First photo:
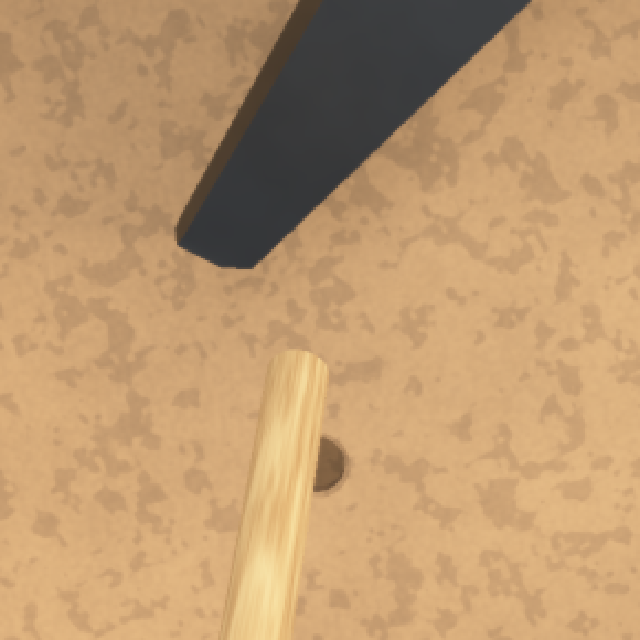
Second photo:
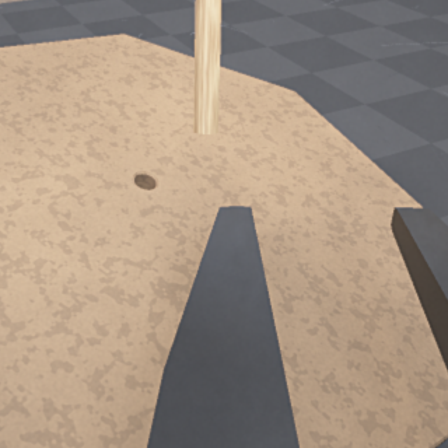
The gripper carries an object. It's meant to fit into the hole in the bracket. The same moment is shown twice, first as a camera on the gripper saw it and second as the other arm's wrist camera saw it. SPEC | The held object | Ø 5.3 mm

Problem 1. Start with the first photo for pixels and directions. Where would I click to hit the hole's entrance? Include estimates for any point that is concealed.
(316, 465)
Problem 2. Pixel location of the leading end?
(298, 373)
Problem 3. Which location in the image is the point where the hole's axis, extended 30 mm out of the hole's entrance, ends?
(295, 538)
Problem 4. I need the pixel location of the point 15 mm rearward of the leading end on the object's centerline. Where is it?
(278, 498)
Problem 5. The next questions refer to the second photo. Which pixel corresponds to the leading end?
(205, 132)
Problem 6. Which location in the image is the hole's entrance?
(145, 180)
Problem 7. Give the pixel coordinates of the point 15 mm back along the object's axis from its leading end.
(207, 61)
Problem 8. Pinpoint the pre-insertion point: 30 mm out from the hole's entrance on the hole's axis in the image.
(178, 83)
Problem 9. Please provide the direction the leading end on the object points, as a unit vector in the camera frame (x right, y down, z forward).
[-0.01, 0.99, 0.12]
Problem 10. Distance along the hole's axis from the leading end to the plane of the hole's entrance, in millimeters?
27.5 mm
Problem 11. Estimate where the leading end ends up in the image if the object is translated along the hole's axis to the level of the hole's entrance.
(171, 220)
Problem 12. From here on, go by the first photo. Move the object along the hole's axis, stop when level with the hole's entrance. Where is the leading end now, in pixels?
(317, 329)
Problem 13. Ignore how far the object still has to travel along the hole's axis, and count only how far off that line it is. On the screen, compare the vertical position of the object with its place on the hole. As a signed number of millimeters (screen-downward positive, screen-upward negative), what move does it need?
+13.9 mm
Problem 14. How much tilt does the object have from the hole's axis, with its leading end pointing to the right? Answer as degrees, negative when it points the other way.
3
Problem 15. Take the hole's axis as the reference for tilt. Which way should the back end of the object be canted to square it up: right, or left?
It should be canted right.
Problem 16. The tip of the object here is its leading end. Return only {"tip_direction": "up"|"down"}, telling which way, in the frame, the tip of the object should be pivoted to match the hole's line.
{"tip_direction": "down"}
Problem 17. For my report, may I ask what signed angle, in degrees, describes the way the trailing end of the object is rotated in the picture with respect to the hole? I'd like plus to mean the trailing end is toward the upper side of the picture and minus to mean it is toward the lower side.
-32°
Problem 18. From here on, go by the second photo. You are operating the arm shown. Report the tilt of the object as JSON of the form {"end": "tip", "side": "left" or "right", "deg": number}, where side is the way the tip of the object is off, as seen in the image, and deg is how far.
{"end": "tip", "side": "right", "deg": 19}
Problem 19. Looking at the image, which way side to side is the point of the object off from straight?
Right
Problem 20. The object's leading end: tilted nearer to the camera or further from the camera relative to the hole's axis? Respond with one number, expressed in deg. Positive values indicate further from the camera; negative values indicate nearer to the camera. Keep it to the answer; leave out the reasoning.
-27
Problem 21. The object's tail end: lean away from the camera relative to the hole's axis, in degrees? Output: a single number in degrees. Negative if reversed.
27
